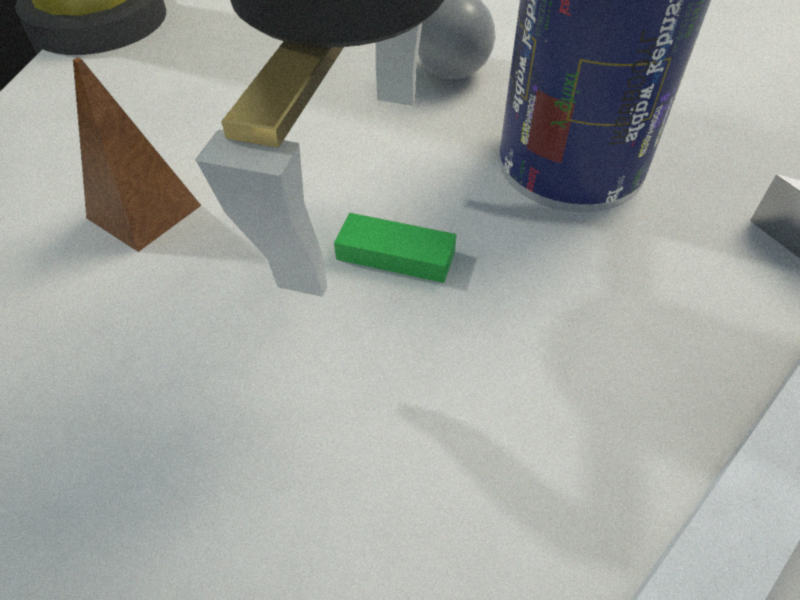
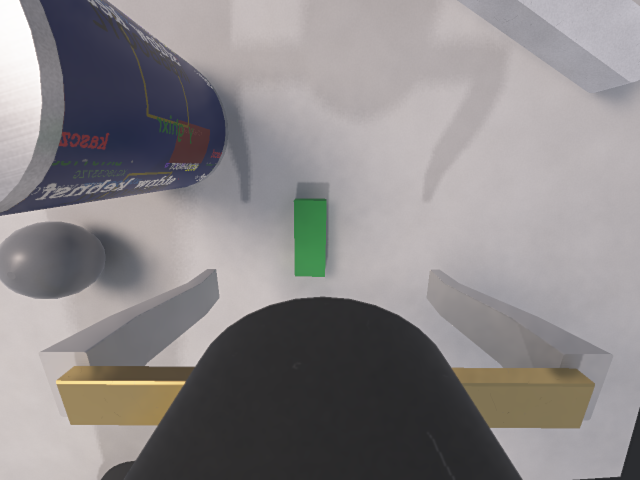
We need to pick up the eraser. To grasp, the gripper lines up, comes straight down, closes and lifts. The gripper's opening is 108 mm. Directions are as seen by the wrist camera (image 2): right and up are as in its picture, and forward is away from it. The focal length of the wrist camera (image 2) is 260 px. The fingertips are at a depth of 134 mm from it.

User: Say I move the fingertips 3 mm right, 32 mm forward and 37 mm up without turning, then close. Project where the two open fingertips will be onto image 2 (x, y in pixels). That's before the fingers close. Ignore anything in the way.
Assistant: (242, 218) and (411, 218)

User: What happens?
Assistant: It's held firmly, and lifts cleanly.

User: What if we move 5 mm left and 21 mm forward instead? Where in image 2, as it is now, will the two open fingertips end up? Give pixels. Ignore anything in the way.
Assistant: (223, 277) and (404, 278)

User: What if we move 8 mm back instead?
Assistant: (211, 286) and (435, 287)

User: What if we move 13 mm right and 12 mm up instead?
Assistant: (243, 259) and (454, 260)

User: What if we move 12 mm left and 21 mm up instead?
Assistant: (194, 243) and (404, 243)
